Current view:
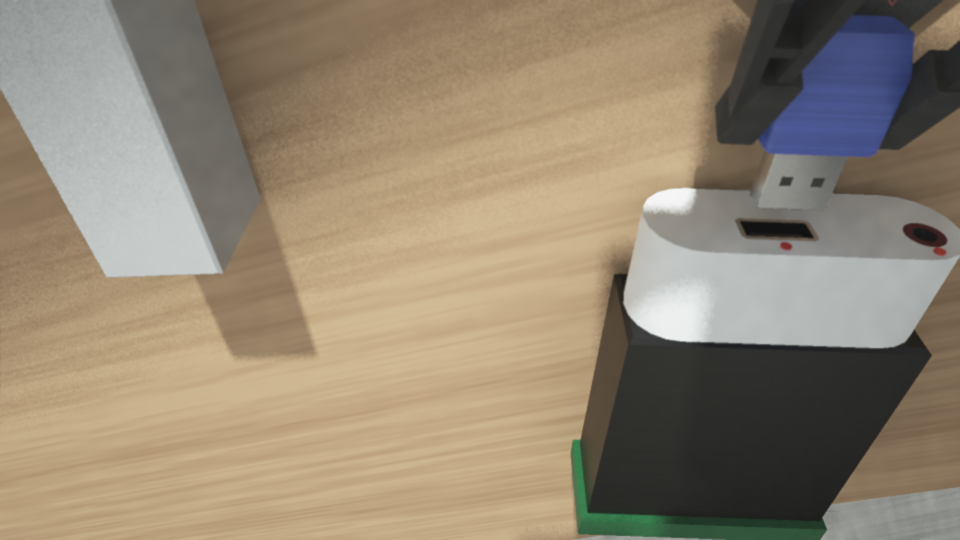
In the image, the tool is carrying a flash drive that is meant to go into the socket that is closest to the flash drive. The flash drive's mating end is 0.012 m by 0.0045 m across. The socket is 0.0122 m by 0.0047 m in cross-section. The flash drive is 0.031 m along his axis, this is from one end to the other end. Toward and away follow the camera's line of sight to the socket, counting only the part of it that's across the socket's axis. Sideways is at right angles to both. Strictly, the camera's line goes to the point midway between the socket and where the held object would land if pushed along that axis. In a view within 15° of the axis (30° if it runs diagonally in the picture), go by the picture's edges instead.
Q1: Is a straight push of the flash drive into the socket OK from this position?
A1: Yes. It's lined up and straight, so slide it straight in.

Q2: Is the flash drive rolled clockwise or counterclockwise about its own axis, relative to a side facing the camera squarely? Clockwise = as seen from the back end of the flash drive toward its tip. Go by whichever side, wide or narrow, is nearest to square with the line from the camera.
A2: counterclockwise

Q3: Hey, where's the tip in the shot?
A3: (786, 202)

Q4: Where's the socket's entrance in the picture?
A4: (776, 229)

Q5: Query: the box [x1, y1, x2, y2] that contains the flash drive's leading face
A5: [748, 194, 825, 211]

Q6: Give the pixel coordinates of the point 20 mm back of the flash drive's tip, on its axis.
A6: (827, 96)

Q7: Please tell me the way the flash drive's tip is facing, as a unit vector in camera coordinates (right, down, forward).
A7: [-0.02, 0.77, 0.64]

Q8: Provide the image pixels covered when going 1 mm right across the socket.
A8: 5.9

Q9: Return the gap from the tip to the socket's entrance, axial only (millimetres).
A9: 5.8

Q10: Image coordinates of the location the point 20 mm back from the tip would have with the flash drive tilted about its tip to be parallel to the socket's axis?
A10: (827, 96)

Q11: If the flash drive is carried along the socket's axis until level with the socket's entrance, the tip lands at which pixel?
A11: (776, 229)
